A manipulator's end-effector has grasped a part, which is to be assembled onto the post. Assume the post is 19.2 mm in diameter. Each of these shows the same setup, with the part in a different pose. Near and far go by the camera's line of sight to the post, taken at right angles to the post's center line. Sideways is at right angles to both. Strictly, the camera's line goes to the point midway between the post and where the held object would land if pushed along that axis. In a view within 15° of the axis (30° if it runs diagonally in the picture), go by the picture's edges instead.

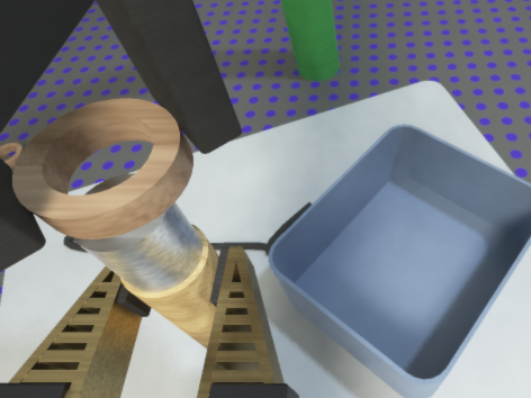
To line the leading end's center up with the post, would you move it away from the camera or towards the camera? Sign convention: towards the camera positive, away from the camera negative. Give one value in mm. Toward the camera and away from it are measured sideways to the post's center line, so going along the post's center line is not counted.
3
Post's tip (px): (119, 210)
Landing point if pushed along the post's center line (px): (131, 190)
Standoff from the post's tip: 5 mm

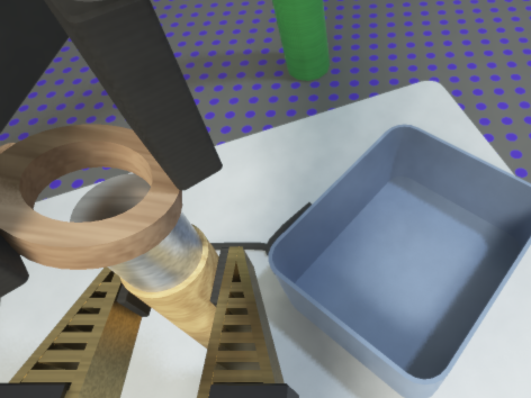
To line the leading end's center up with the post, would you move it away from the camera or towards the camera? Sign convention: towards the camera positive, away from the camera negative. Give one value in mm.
-1
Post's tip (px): (119, 210)
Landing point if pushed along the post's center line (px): (112, 217)
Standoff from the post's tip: 5 mm
